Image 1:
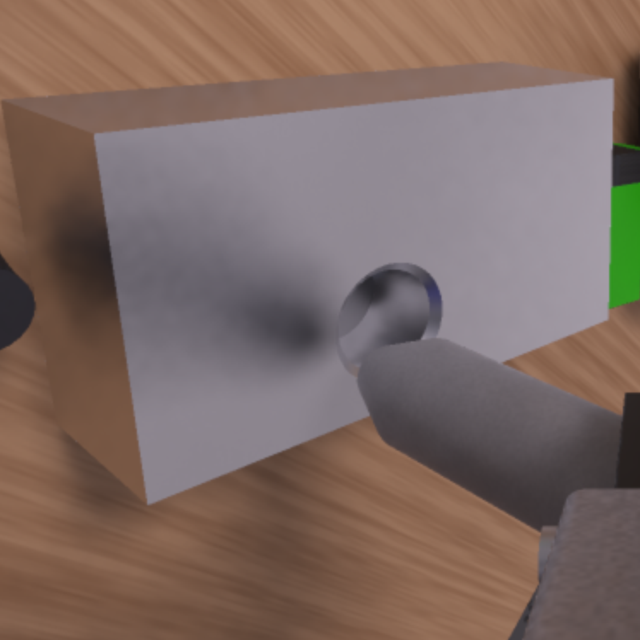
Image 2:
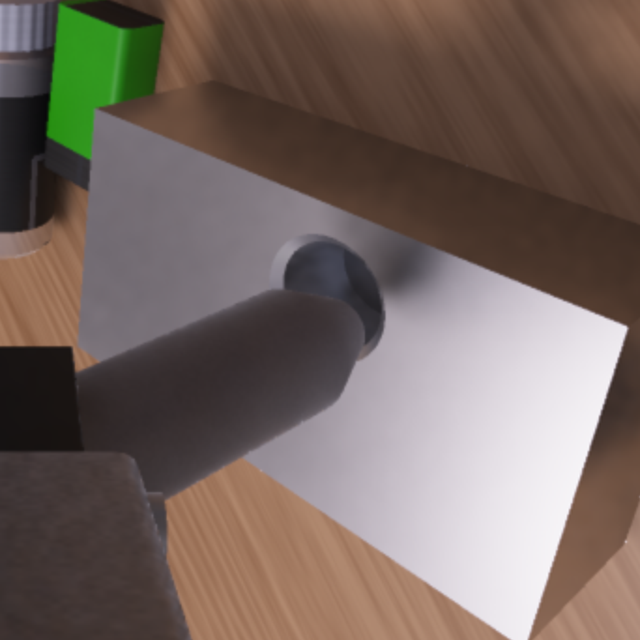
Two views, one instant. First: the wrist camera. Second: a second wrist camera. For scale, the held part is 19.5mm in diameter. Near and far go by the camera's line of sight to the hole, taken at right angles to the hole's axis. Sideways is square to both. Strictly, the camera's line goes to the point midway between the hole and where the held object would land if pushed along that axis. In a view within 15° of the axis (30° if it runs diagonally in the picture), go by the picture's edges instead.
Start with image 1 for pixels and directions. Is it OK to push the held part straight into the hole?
No. Move the held part 9 mm up in the image and 6 mm away from the camera. Then guide it straight in.
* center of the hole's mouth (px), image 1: [391, 322]
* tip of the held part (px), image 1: [382, 373]
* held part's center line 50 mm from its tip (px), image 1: [593, 479]
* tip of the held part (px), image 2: [337, 327]
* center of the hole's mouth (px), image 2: [324, 299]
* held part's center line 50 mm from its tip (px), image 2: [107, 442]
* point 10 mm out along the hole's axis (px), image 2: [288, 316]
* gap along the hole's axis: 11 mm
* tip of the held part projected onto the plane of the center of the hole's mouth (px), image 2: [377, 307]
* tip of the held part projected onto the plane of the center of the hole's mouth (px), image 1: [345, 354]
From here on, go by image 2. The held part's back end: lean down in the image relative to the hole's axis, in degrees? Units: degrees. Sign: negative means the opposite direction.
-1
